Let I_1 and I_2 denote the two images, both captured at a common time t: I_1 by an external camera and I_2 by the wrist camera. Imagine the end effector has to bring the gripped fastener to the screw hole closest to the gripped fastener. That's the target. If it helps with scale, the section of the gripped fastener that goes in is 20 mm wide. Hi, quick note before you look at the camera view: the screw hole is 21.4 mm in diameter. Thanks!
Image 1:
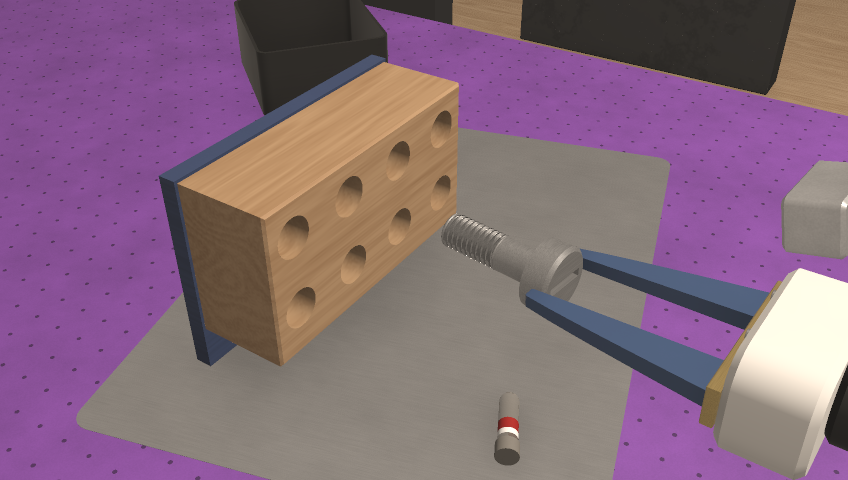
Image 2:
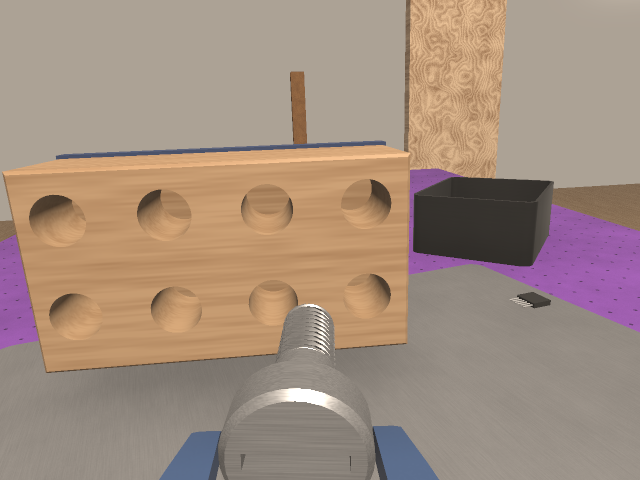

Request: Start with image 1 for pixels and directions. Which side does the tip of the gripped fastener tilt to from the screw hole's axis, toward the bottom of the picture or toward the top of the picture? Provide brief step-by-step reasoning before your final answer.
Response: Tip at (451, 229)
50 mm back along its center line: (527, 265)
If it were straight, that would be at (533, 259)
The difference has a component of 7.3 px toward the bottom of the picture
At about 1.94 px/mm, that's 7.3 / 1.94 = 3.8 mm
Its back end leans asin(3.8 / 50) = 4° that way, so its tip points toward the top of the picture
Answer: up
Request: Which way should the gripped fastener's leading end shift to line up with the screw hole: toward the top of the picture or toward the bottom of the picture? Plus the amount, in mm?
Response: down, 8.7 mm
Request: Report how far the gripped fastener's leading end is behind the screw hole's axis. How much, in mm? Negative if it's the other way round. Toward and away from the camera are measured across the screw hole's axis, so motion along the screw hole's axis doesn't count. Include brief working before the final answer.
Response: Image 1: tip at (451, 229), screw hole at (399, 226)
Image 2: tip at (309, 326), screw hole at (273, 303)
Let g be the gap along the axis, d the offset away from image 1's camera, and s the offset downward in image 1
s ≈ -8.7 mm
In image 1 it looks 26.9 mm out along the axis: 0.88 g + 0.48 d + 0.01 s = 26.9
In image 2 it looks 13.6 mm across the axis (right is positive): 0.81 d - 0.59 s = 13.6
Solving: g = 25.0 mm, d = 10.5 mm
Answer: +10.5
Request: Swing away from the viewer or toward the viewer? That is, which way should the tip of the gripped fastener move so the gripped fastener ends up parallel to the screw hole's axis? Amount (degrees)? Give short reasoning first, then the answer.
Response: Tip at (451, 229)
50 mm back along its center line: (527, 265)
If it were straight, that would be at (533, 259)
The difference has a component of 3.0 px toward the viewer
At about 0.67 px/mm, that's 3.0 / 0.67 = 4.5 mm
Its back end leans asin(4.5 / 50) = 5° that way, so its tip points away from the viewer
Answer: toward, 5°
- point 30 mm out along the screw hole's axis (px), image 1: (446, 244)
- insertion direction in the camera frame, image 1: [-0.83, -0.32, 0.45]
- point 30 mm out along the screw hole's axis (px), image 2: (273, 334)
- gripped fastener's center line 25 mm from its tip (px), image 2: (305, 359)
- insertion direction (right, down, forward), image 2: [-0.10, -0.26, 0.96]
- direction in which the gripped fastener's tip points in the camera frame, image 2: [0.02, -0.27, 0.96]
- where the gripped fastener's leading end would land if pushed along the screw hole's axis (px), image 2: (304, 301)
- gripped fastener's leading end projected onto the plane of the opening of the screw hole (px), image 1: (413, 215)
